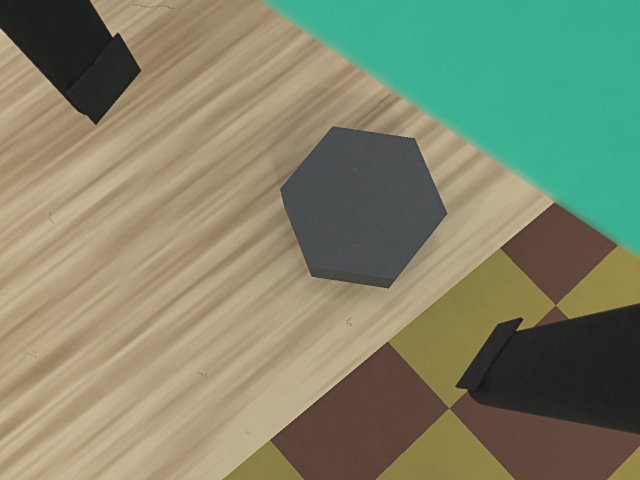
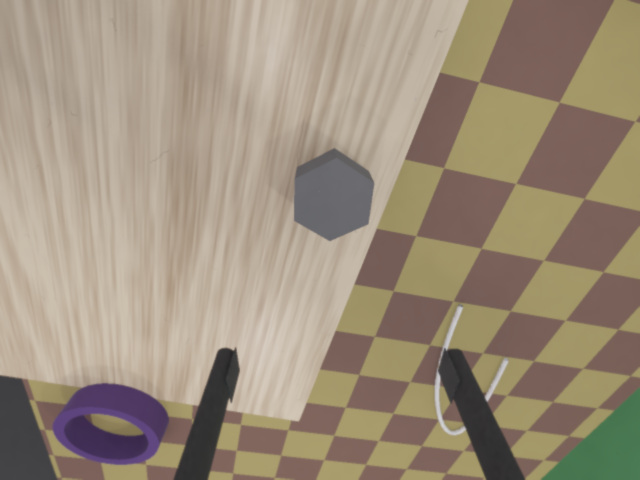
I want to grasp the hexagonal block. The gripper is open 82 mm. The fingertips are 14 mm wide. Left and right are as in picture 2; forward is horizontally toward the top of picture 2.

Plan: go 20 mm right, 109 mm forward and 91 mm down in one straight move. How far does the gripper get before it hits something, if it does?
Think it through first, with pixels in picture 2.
Path of the gripper's tip: (339, 359) to (377, 52)
Height above the table: 110 mm to 19 mm
Nothing is in the way.
Answer: All the way
